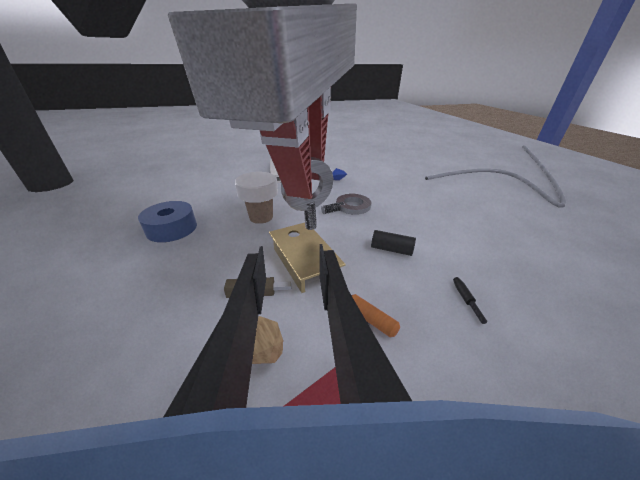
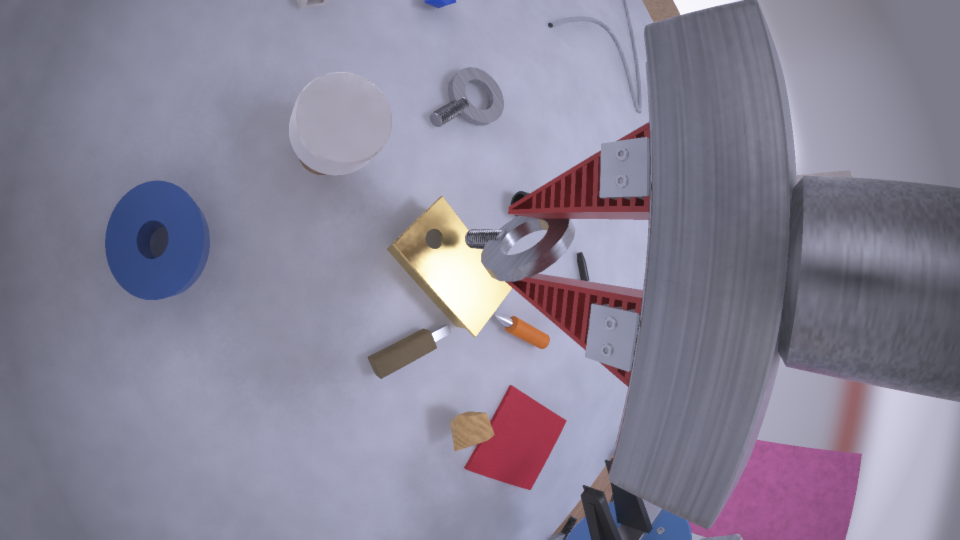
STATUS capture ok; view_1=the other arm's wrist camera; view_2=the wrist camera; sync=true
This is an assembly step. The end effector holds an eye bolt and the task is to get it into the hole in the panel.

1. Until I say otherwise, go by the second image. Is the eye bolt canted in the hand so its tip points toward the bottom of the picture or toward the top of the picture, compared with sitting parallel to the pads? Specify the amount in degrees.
0.0 deg
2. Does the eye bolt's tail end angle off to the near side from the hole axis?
yes
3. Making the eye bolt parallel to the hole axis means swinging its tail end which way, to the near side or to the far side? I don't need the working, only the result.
far side
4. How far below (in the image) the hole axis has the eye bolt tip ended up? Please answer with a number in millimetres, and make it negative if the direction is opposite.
+2.9
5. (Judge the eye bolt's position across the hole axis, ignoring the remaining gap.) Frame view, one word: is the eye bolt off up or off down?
down
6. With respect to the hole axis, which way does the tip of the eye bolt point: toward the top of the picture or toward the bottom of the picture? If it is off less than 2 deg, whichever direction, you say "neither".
up
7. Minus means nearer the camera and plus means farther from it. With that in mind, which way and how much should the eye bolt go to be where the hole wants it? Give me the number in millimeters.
-15.7 mm
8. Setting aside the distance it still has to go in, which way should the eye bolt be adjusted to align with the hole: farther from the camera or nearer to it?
Nearer
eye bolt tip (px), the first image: (311, 226)
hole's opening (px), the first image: (293, 233)
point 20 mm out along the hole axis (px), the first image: (292, 213)
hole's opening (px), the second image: (434, 238)
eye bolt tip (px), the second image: (472, 238)
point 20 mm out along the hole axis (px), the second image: (456, 235)
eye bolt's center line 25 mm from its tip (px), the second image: (504, 240)
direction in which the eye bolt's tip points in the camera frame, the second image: [-0.58, -0.10, 0.81]
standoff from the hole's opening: 10.3 mm
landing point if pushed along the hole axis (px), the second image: (461, 240)
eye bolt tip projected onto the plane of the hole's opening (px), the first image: (311, 236)
